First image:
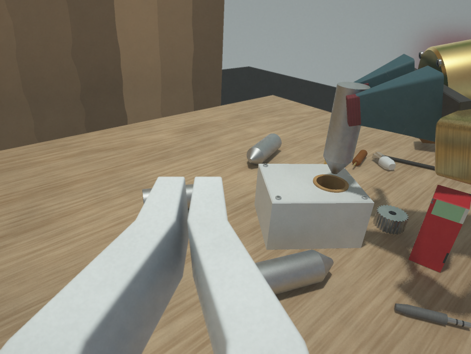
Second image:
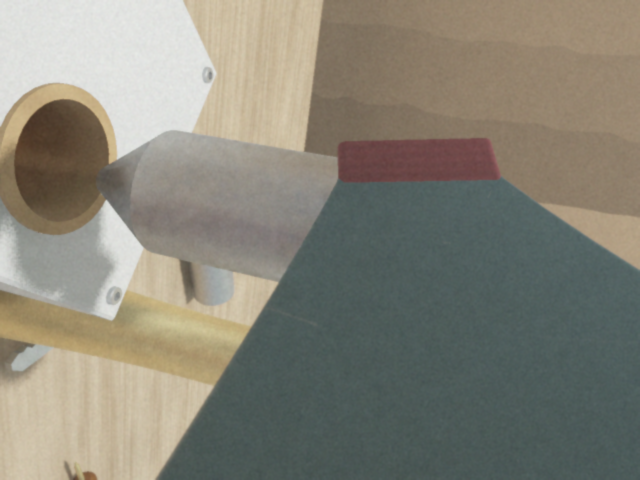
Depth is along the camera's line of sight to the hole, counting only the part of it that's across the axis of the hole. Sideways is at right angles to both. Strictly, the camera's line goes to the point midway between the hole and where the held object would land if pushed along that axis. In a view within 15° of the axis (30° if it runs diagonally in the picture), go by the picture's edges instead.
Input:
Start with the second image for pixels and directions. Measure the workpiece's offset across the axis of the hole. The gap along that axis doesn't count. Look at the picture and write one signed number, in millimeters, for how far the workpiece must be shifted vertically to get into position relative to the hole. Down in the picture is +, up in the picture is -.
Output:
-1.9 mm
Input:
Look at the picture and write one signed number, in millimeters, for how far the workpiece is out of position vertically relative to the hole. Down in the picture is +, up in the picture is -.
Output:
+1.9 mm
